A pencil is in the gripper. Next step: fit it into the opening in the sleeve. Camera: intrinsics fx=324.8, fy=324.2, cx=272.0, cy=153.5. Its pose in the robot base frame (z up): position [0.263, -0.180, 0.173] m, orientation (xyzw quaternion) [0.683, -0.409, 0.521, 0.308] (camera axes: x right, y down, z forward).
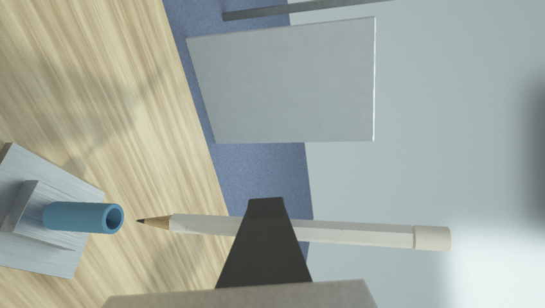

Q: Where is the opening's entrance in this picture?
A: (113, 218)

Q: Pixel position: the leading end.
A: (136, 220)

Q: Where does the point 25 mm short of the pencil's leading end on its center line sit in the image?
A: (182, 223)

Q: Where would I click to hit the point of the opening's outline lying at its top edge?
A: (115, 208)

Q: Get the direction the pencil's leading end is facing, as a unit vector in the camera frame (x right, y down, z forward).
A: [-0.96, 0.01, 0.27]

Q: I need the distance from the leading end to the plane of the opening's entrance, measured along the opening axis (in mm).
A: 14.3

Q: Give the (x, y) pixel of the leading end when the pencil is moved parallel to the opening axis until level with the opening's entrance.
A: (112, 219)

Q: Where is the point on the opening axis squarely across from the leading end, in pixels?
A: (138, 220)

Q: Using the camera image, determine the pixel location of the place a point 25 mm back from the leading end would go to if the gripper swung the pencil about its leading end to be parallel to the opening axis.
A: (182, 223)

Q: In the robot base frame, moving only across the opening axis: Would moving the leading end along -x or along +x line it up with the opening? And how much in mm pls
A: 0.5 mm +x

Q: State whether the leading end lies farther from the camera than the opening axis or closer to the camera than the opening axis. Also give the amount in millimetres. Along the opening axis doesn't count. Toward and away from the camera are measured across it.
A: 0.7 mm closer

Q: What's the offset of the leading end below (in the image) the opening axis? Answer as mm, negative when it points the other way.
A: +0.3

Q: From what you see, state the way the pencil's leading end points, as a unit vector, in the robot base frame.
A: [0.00, 0.00, -1.00]

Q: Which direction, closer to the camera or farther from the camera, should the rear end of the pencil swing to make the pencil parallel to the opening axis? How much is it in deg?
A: 0 degrees

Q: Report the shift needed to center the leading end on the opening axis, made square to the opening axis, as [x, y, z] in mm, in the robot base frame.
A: [0.5, -0.6, 0.0]
